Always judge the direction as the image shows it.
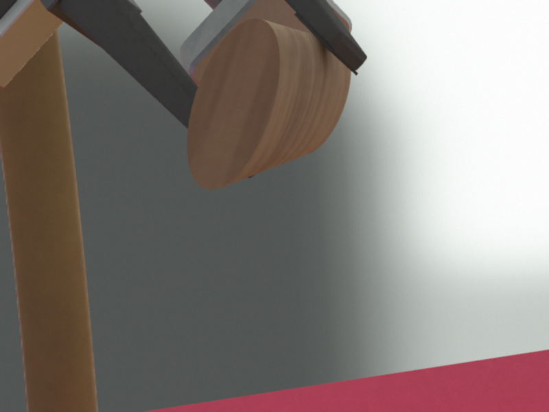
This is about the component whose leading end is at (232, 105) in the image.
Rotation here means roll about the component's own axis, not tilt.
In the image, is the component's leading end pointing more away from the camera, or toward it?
toward
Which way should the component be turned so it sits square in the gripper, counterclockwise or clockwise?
clockwise
